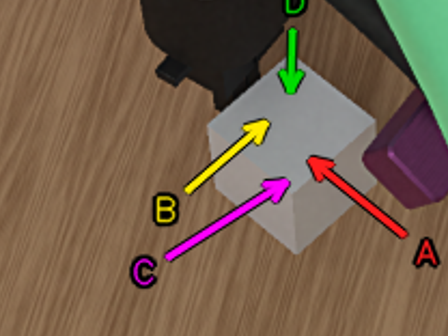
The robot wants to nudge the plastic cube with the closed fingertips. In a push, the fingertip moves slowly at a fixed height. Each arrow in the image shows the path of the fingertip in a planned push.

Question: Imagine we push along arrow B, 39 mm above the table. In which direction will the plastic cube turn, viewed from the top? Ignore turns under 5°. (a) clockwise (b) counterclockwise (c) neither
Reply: a
